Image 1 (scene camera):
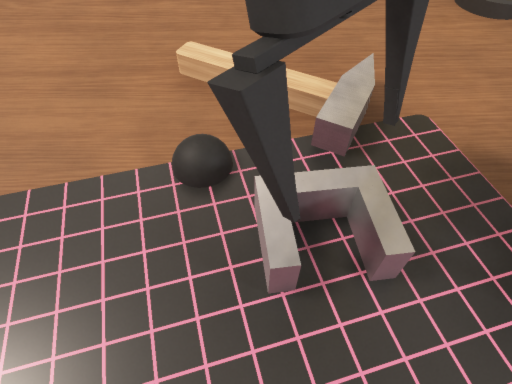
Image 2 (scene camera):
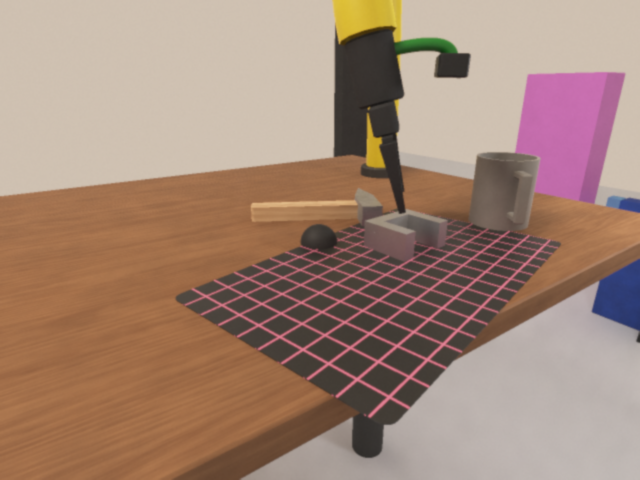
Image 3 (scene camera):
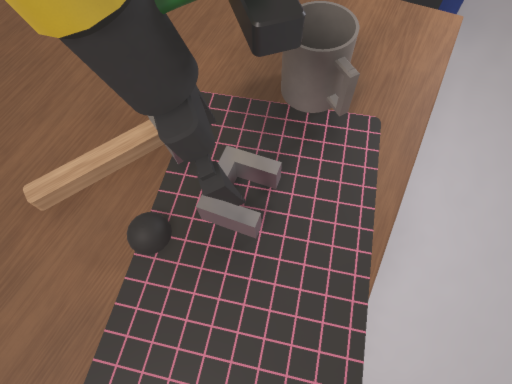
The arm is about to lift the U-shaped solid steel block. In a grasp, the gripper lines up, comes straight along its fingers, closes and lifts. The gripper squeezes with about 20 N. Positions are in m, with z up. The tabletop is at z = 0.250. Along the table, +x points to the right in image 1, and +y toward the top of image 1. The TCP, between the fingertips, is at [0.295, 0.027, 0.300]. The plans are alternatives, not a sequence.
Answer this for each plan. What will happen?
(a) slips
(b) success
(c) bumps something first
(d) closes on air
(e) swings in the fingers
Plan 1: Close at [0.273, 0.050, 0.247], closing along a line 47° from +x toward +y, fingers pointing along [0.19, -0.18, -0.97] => c
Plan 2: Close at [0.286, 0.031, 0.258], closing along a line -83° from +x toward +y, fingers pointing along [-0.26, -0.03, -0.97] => b
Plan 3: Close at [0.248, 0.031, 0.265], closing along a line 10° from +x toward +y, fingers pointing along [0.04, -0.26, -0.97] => c
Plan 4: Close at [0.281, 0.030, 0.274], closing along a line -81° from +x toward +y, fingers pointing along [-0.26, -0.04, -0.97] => b
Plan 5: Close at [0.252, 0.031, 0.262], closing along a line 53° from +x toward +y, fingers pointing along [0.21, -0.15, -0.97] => a
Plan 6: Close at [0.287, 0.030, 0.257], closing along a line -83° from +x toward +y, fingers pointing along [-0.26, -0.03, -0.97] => b
